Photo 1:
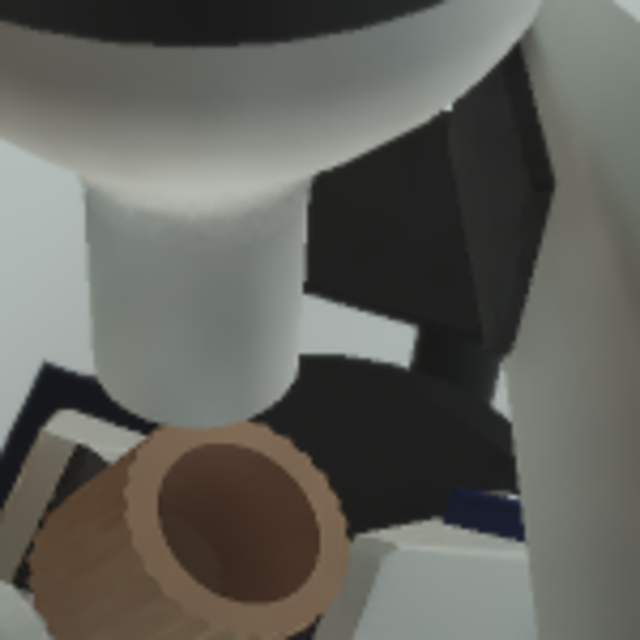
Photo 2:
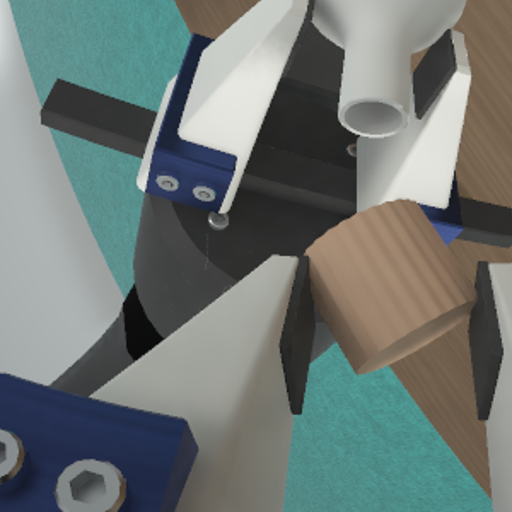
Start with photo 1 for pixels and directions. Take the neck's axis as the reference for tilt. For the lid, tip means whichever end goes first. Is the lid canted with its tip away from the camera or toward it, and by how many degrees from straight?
Tip toward the camera, 12°
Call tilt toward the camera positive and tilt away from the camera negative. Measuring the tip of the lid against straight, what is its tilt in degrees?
+12°
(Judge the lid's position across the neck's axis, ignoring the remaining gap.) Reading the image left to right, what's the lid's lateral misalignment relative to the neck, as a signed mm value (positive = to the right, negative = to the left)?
+3 mm
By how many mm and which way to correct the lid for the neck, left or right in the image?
3 mm left
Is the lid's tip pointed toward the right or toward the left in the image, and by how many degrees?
Toward the right, 30°
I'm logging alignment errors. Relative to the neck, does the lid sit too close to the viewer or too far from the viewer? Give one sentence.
It sits too far from the viewer.
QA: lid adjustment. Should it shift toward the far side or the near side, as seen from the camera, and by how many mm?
Near side, 6 mm
